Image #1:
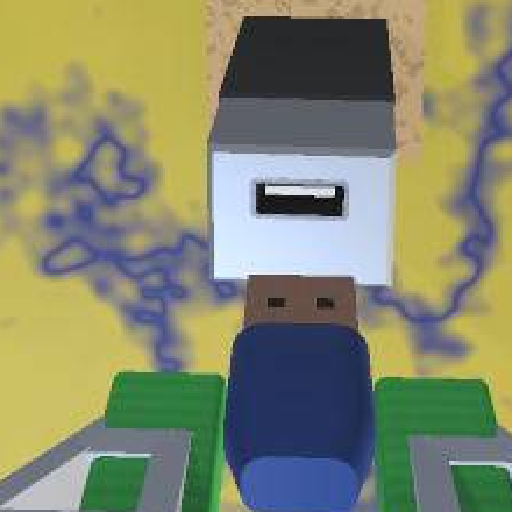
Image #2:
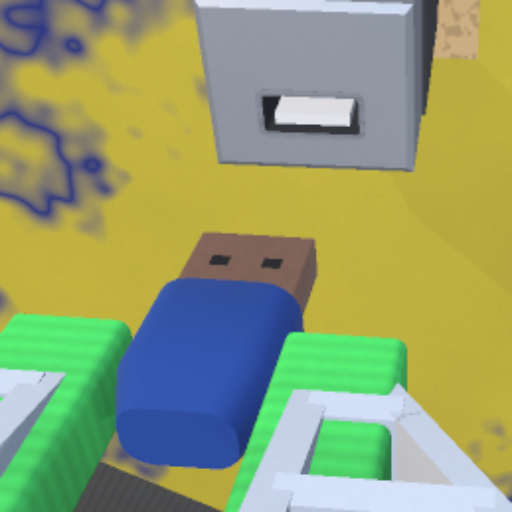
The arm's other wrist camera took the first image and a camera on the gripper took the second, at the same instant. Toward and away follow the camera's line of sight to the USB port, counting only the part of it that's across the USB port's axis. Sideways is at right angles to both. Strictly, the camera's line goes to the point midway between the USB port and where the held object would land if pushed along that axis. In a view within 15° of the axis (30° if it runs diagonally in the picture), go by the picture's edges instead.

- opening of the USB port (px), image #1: (299, 199)
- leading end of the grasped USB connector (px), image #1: (300, 291)
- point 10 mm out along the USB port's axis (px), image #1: (296, 234)
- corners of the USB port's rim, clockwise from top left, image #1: (255, 182), (344, 185), (343, 216), (255, 213)
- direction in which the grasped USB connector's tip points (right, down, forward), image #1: [0.04, -0.30, 0.95]
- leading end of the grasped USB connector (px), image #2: (261, 252)
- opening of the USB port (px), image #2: (311, 115)
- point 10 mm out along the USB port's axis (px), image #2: (298, 151)
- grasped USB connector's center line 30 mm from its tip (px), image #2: (179, 437)
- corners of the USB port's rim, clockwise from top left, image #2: (261, 95), (358, 99), (359, 135), (265, 131)
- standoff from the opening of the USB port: 28.3 mm
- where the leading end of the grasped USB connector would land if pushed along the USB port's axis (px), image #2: (301, 135)
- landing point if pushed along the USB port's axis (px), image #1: (310, 182)
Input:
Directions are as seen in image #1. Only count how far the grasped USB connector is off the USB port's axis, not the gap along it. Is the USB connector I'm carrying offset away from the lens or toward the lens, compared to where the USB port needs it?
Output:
It's offset toward the lens.
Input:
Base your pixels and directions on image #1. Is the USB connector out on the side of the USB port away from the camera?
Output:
No
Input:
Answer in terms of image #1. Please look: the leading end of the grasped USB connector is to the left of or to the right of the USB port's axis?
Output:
right
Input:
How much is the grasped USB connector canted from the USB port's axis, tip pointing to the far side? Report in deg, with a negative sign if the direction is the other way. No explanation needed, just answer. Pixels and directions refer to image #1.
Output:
-1
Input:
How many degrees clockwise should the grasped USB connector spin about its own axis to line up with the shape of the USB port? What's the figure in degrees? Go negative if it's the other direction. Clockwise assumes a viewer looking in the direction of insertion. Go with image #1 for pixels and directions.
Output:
0
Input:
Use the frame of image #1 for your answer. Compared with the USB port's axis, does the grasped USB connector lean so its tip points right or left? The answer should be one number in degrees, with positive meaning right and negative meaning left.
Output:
-2
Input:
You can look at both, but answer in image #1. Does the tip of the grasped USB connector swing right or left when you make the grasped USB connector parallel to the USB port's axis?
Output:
right
